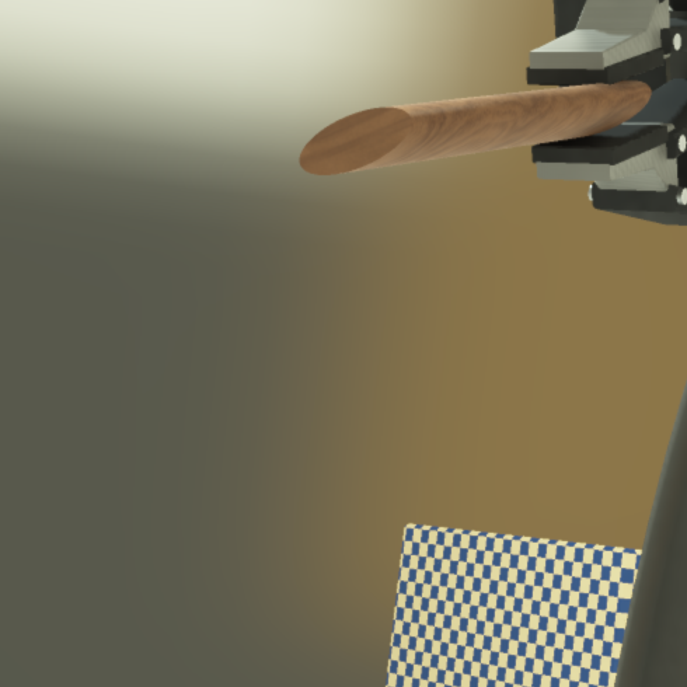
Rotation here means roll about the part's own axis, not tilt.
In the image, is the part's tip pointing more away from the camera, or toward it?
Toward

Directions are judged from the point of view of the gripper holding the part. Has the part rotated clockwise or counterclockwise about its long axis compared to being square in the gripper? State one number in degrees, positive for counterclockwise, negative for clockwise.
-20

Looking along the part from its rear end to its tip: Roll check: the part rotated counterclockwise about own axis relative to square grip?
No

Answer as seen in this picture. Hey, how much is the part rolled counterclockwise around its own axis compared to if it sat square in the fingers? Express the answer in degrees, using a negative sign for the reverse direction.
20
